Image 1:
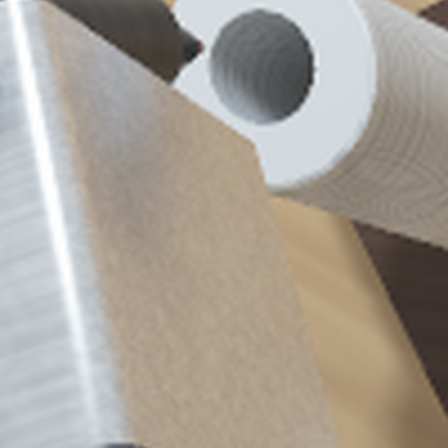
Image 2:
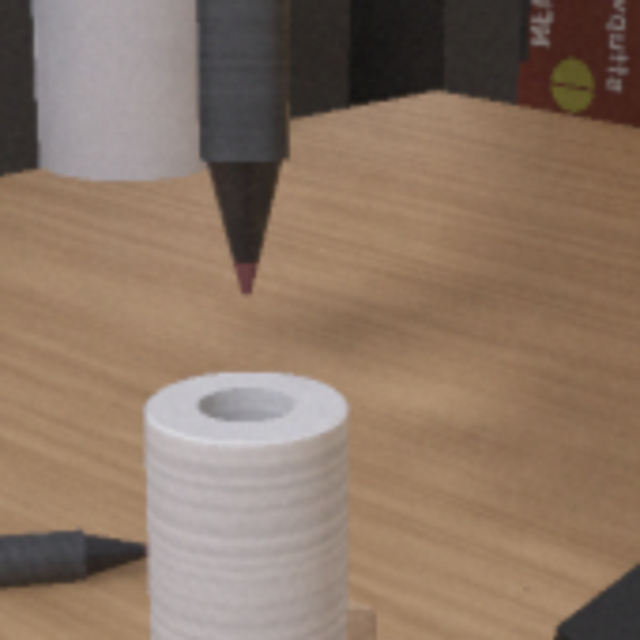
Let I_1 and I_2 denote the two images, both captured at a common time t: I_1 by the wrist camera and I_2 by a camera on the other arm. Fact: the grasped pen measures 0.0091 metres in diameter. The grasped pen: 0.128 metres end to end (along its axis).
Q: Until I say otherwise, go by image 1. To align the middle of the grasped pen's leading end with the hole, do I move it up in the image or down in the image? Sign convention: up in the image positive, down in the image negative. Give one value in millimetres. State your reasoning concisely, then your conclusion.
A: Leading end at [200, 47], hole at [260, 66]
Gap along the axis ≈ 11.7 mm
Pushed straight in, it lands at [261, 72]
Its miss has a component of 4.9 px down in the image
Scale that way ≈ 11.08 px/mm
Offset = 4.9 / 11.08 = 0.4 mm
Answer: 0.4

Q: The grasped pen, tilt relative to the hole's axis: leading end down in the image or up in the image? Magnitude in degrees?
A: 8 deg up

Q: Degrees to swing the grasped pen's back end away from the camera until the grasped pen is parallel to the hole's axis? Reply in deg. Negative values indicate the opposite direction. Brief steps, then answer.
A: If it were straight, the grasped pen would be seen about 29° from end-on
It's seen about 23° from end-on
Its back end leans 29 - 23 = 6° closer to the camera, so its leading end points farther from the camera
Answer: 6
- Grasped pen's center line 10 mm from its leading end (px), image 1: [151, 45]
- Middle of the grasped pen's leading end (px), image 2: [246, 295]
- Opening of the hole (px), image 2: [246, 404]
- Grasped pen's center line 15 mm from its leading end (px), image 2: [244, 147]
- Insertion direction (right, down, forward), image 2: [-0.01, 0.95, 0.32]
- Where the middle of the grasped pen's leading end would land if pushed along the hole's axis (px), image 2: [247, 402]
